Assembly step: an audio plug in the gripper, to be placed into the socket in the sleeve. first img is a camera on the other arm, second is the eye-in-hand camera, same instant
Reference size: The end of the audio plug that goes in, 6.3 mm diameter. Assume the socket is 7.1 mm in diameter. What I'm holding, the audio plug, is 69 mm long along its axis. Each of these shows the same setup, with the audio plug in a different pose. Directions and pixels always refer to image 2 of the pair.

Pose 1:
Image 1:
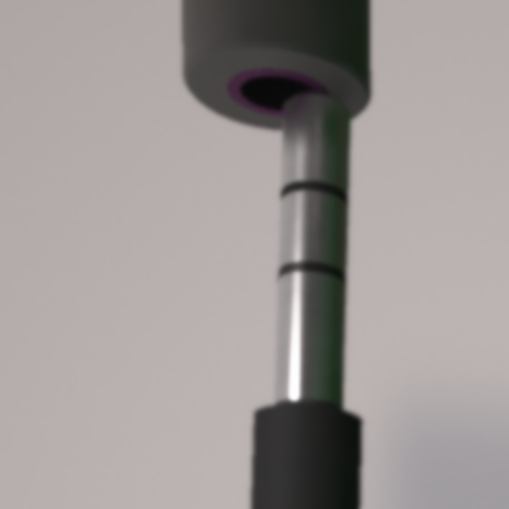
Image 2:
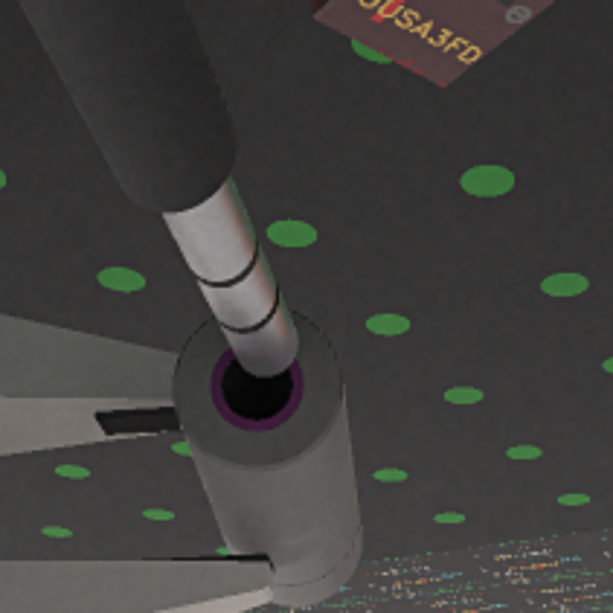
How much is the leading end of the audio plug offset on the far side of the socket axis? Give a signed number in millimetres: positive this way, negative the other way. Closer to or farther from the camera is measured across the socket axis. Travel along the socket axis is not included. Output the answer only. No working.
3.0
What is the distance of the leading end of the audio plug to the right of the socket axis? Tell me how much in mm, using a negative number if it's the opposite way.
2.0

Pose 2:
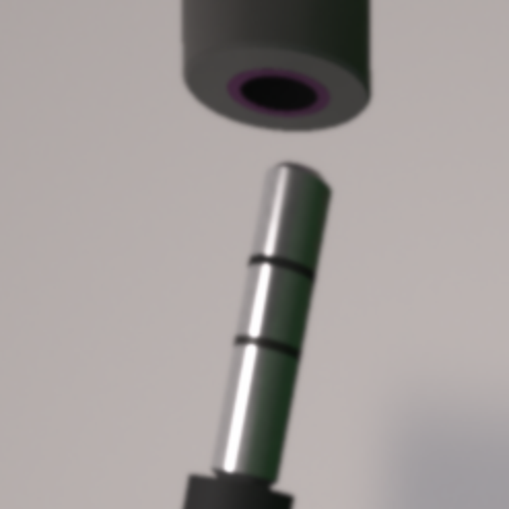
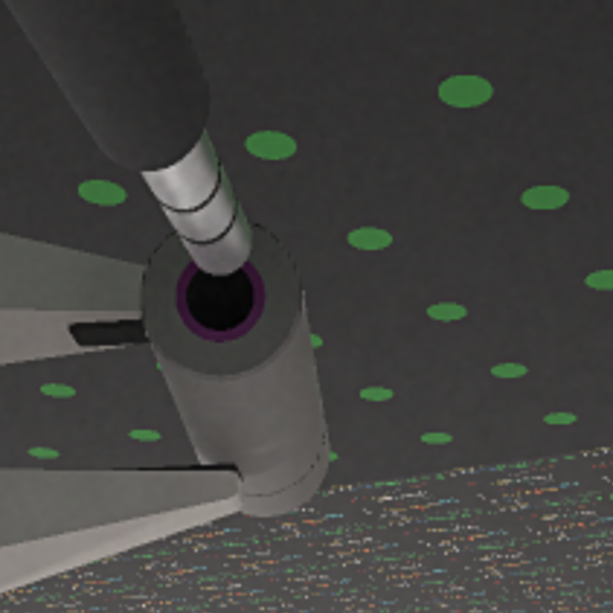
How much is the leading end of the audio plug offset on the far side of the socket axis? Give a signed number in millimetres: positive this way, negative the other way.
1.3
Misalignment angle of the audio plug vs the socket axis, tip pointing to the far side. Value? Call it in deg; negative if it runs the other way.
9.8
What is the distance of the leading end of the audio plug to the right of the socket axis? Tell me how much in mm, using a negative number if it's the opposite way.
1.6

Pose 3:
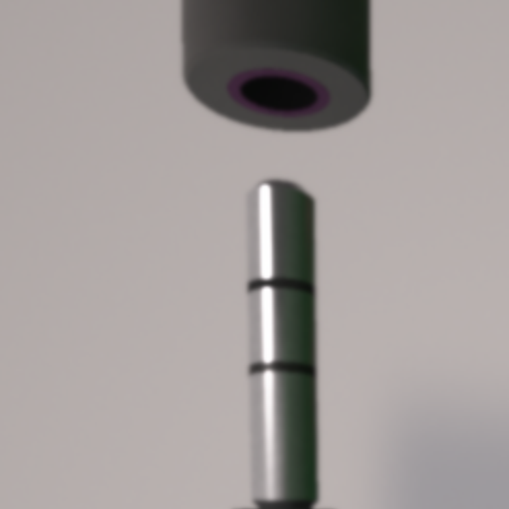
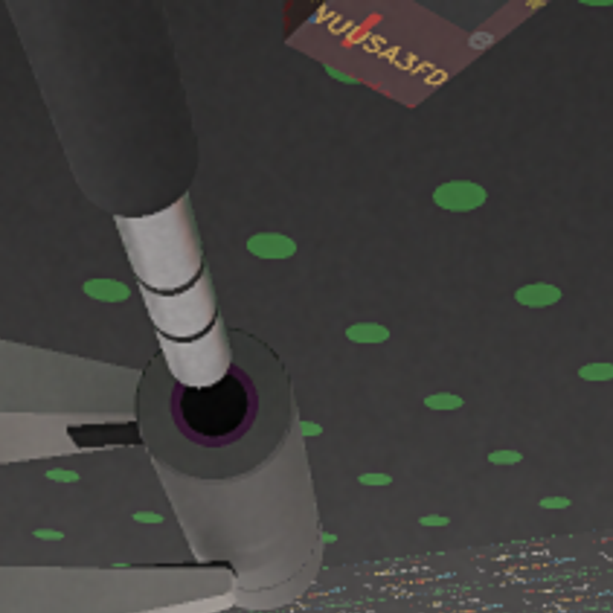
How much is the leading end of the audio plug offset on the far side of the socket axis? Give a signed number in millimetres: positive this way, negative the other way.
0.0
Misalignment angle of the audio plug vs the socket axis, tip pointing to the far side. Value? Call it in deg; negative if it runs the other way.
0.0
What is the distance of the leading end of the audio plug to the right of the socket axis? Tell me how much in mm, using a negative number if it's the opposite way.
0.0
